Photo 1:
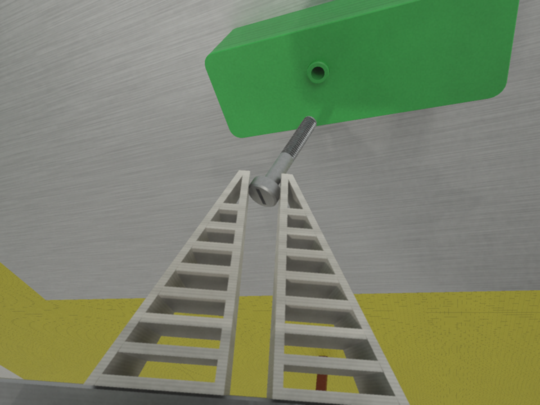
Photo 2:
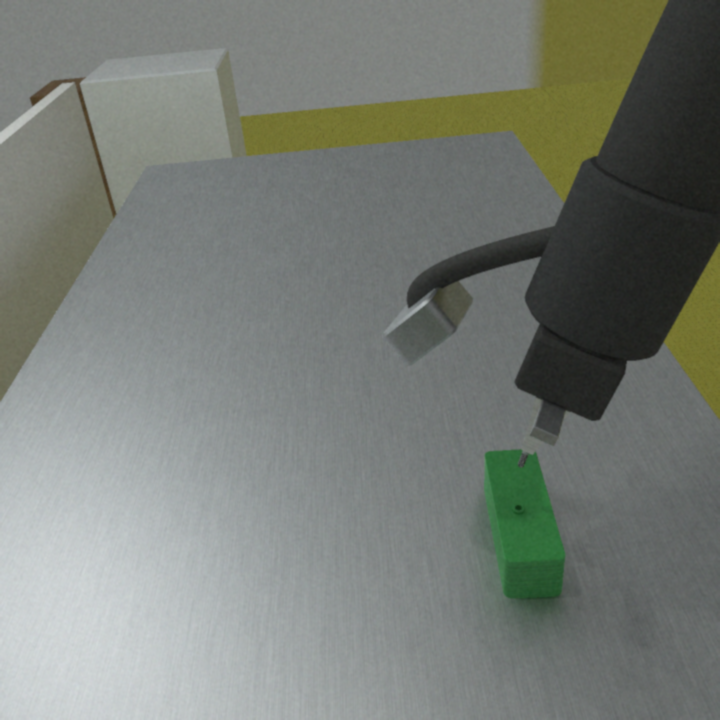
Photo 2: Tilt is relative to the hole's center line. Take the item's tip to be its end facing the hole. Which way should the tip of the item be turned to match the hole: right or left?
Right
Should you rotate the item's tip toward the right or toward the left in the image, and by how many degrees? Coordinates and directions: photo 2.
Toward the right, 10°
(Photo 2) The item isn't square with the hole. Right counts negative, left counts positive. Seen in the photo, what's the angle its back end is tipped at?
-10°
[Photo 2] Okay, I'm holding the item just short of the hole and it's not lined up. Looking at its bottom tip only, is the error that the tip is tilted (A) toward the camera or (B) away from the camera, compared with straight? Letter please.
B
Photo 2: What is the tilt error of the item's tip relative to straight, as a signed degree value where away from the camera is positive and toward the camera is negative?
+17°
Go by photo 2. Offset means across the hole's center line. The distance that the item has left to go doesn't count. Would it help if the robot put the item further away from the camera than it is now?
No
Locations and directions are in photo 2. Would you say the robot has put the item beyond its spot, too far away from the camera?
Yes
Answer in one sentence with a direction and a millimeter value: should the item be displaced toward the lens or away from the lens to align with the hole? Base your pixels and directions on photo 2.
It should be displaced 1.1 mm toward the lens.
